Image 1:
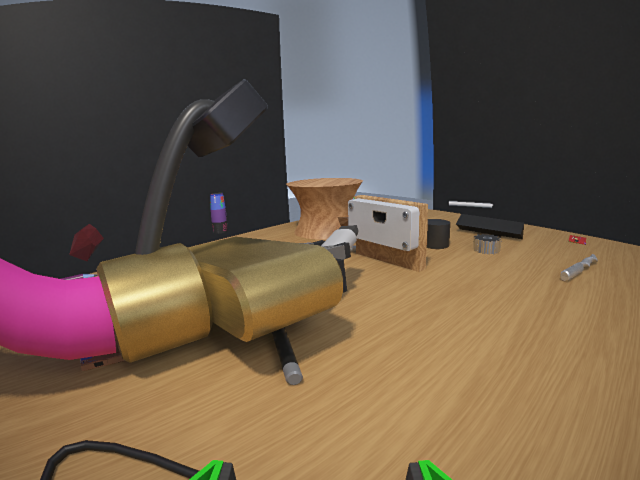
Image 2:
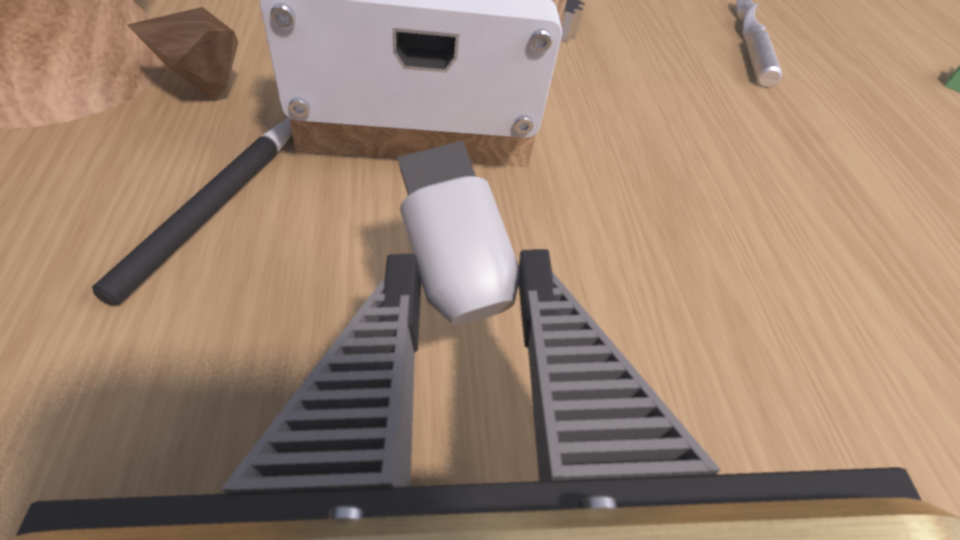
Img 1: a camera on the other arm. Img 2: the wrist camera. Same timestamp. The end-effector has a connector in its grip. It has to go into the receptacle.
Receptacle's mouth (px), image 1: [379, 217]
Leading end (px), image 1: [350, 230]
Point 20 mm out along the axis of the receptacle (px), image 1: [364, 220]
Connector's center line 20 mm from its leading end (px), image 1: [339, 242]
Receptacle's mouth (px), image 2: [425, 51]
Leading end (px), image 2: [431, 159]
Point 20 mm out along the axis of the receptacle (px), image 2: [422, 93]
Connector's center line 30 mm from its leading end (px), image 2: [470, 274]
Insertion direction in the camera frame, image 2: [-0.03, -0.79, 0.61]
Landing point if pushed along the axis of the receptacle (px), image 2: [435, 67]
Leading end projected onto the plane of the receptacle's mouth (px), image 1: [381, 222]

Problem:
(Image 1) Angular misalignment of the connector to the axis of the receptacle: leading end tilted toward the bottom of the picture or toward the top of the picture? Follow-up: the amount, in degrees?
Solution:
Up, 21 degrees

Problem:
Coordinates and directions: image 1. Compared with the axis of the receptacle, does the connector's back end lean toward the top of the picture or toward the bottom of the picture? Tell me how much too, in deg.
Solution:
Down, 21 degrees

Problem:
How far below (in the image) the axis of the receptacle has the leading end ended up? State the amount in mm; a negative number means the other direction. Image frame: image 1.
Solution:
5

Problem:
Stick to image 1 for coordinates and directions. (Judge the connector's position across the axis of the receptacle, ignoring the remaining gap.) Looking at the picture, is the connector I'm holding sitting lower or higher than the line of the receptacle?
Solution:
lower

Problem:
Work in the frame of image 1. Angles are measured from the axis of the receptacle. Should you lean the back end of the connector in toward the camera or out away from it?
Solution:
away

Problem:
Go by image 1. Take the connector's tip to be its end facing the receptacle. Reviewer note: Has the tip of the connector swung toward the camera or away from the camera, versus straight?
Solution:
The tip has swung 13° away from the camera.

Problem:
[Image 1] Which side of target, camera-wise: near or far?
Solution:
Near.

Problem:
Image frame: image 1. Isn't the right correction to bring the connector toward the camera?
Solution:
No

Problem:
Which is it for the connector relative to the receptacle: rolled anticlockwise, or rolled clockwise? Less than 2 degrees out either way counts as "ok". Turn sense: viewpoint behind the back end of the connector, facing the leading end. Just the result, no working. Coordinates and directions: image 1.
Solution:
Anticlockwise
